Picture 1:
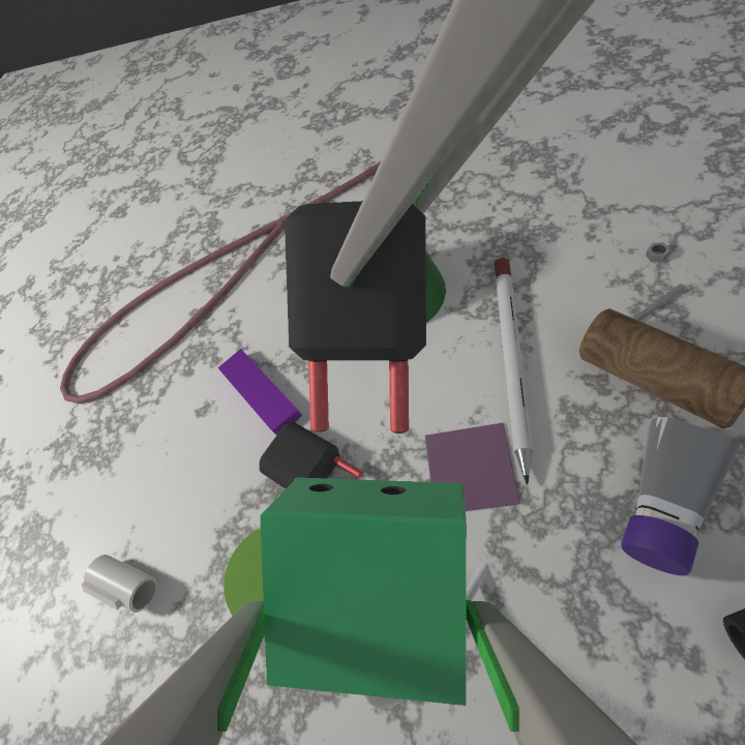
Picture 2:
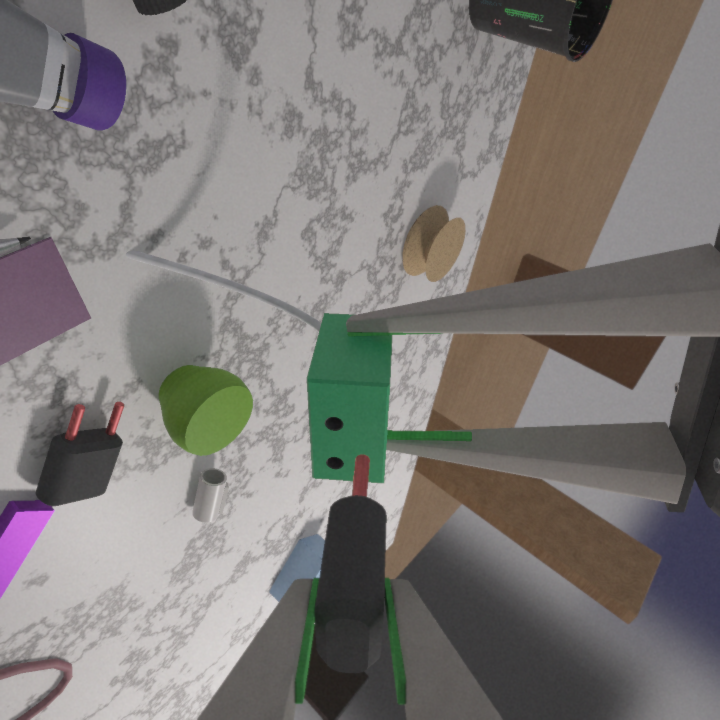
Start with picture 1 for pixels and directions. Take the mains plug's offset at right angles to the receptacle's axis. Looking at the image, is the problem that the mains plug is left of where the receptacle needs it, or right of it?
It's right of it.
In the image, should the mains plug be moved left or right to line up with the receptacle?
Left
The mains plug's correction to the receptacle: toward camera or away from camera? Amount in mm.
Away from camera, 11 mm.
